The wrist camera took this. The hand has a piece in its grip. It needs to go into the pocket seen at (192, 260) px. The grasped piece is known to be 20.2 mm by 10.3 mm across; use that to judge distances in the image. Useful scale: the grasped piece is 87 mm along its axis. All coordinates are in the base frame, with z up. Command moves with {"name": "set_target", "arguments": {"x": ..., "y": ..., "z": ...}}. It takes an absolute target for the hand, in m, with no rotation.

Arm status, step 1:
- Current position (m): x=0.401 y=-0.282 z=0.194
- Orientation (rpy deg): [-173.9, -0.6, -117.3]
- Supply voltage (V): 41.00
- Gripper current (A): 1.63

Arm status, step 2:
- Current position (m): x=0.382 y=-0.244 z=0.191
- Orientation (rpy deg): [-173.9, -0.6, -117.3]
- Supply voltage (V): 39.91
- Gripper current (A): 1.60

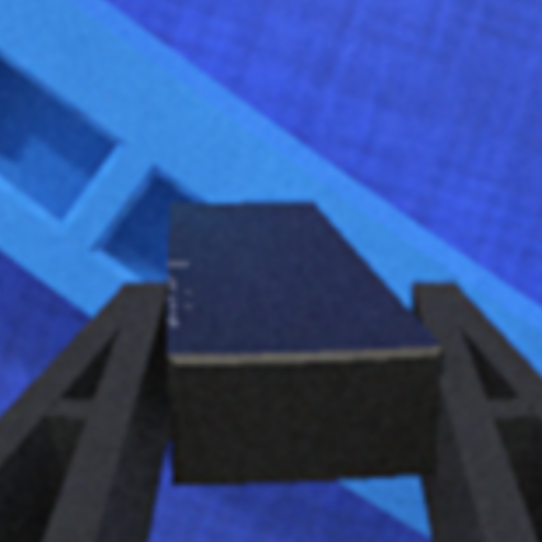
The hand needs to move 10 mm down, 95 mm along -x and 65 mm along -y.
{"name": "set_target", "arguments": {"x": 0.287, "y": -0.309, "z": 0.181}}
